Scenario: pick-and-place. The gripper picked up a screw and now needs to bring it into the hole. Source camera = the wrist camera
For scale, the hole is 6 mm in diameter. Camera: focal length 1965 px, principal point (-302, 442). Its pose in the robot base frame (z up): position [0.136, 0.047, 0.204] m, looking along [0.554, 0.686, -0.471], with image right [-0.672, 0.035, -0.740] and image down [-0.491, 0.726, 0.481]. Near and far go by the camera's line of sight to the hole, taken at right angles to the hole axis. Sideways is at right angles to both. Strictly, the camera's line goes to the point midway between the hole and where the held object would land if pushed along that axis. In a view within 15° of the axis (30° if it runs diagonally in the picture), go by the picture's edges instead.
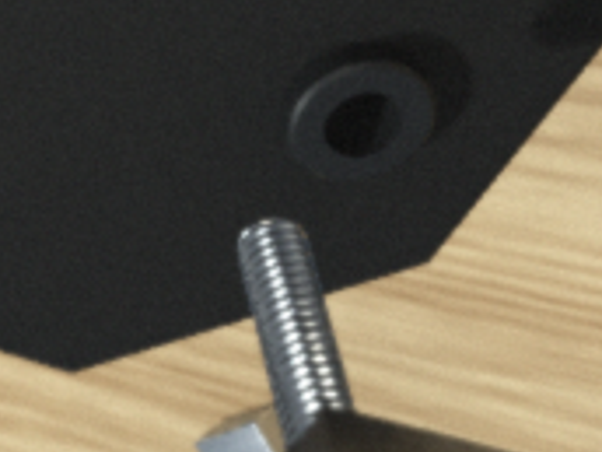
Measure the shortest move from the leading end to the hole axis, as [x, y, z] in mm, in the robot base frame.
[-7.4, 2.1, -7.8]
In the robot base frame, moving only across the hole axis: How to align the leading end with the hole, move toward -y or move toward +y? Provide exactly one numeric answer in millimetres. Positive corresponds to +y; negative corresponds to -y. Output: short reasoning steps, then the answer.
Move to the right ≈ 8.9 mm, along [-0.62, -0.42, -0.66]
Move further from the camera ≈ 6.4 mm, along [-0.29, 0.91, -0.31]
y: 8.9 × -0.42 + 6.4 × 0.91 = 2.1 mm
Final answer: 2.1
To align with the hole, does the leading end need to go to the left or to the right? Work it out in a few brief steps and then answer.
Leading end at (270, 241), hole at (362, 125)
Gap along the axis ≈ 17.3 mm
Pushed straight in, it lands at (228, 105)
Its miss has a component of 120.2 px to the left
Scale that way ≈ 13.53 px/mm
Offset = 120.2 / 13.53 = 8.9 mm
Final answer: Right
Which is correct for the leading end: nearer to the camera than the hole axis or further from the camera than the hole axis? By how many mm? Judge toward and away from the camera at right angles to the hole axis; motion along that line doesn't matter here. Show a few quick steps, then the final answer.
Leading end at (270, 241), hole at (362, 125)
Gap along the axis ≈ 17.3 mm
Pushed straight in, it lands at (228, 105)
Its miss has a component of 66.1 px nearer to the camera
Scale that way ≈ 10.26 px/mm
Offset = 66.1 / 10.26 = 6.4 mm
Final answer: Nearer, 6.4 mm
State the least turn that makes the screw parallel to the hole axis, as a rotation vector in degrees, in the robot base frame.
[2, -1, 2]
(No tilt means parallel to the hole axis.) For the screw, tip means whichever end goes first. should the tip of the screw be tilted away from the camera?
yes
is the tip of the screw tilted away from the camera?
no
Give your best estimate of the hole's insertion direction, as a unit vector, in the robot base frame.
[0.73, 0.00, -0.69]
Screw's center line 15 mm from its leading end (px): (310, 389)
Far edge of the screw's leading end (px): (279, 265)
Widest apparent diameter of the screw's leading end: 71 px
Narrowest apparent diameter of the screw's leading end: 49 px
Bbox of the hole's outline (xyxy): [323, 93, 402, 157]
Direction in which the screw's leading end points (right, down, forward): [0.03, -0.72, 0.69]
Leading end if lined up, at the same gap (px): (417, 262)
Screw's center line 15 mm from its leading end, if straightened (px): (314, 381)
